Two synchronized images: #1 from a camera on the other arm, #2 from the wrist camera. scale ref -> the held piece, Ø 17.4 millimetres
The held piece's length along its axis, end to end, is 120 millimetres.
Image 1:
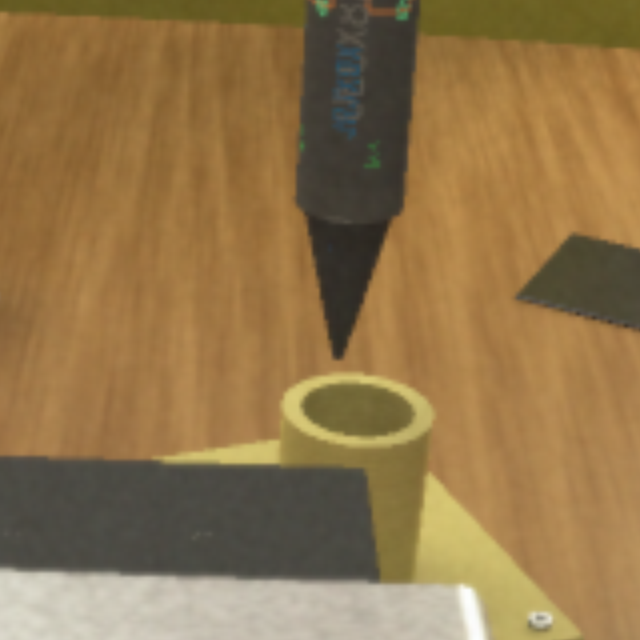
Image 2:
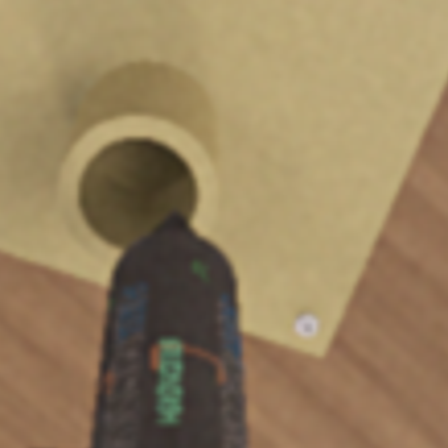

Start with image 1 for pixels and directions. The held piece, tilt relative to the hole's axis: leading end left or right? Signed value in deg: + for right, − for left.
0
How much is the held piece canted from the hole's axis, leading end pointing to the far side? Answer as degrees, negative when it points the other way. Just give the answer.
-1
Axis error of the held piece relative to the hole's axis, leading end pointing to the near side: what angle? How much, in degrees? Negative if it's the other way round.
1
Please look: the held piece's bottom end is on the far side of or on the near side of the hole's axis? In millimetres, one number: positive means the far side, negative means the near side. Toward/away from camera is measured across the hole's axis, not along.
4.4
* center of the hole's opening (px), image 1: (358, 409)
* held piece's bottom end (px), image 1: (337, 357)
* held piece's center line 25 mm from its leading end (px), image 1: (348, 215)
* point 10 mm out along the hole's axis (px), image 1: (363, 354)
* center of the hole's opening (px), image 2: (138, 195)
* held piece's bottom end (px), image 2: (175, 214)
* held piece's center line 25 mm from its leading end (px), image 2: (173, 283)
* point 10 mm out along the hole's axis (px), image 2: (134, 219)
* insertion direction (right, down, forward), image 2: [0.06, -0.49, 0.87]
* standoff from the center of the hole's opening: 6.9 mm
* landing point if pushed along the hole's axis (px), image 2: (176, 198)
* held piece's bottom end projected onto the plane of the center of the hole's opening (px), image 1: (334, 394)
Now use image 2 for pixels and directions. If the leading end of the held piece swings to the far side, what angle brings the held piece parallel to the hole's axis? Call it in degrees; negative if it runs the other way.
0
